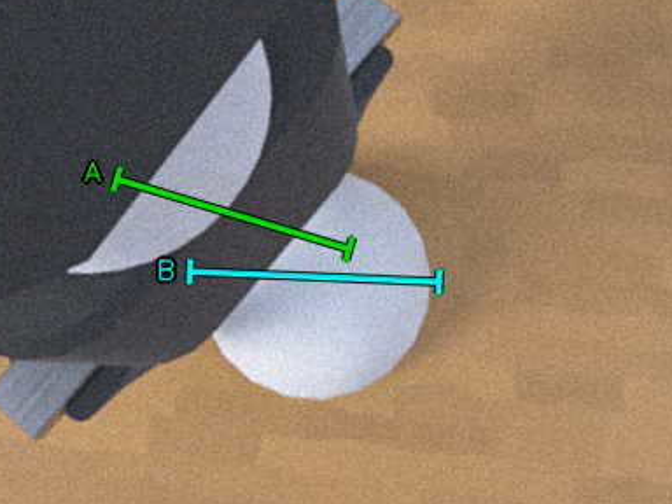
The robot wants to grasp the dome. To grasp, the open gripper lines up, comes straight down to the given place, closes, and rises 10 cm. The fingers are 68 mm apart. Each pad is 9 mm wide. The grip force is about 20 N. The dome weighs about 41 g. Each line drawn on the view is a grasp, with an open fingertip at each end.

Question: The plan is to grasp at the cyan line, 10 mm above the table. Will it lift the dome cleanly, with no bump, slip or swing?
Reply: Yes.
